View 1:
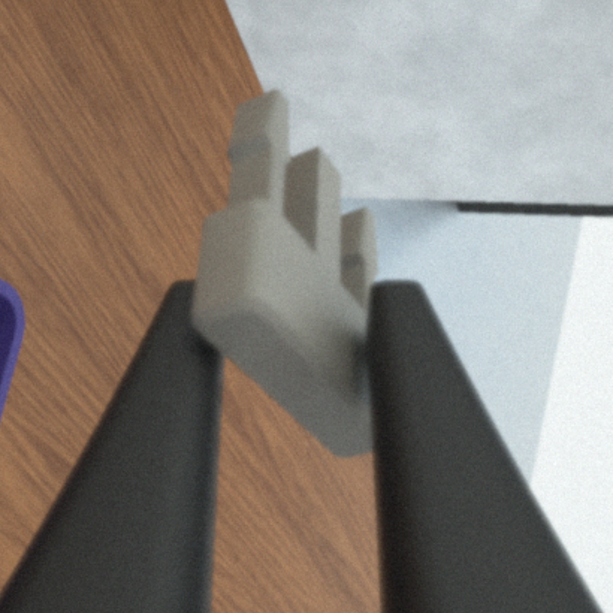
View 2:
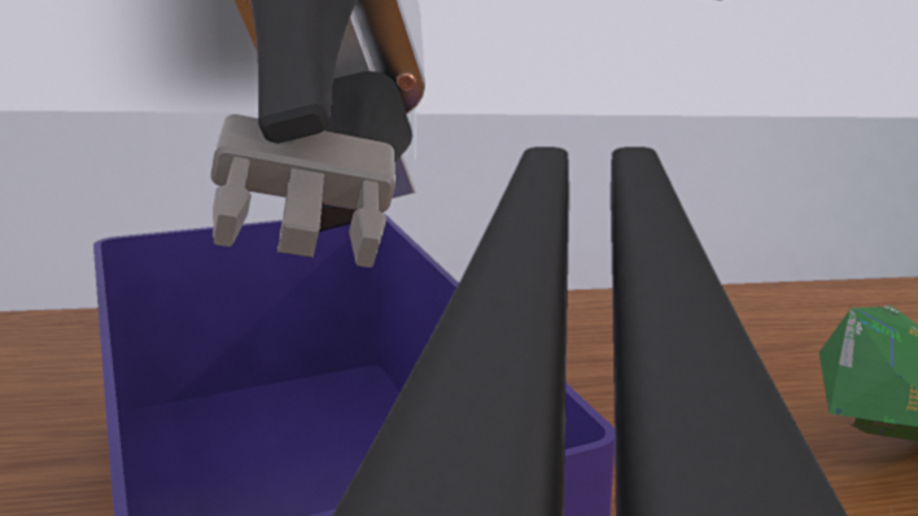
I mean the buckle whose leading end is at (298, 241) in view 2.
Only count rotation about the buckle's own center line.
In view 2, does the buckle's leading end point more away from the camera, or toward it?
Toward
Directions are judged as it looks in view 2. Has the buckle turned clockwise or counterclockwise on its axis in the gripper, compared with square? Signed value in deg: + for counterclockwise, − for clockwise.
-30
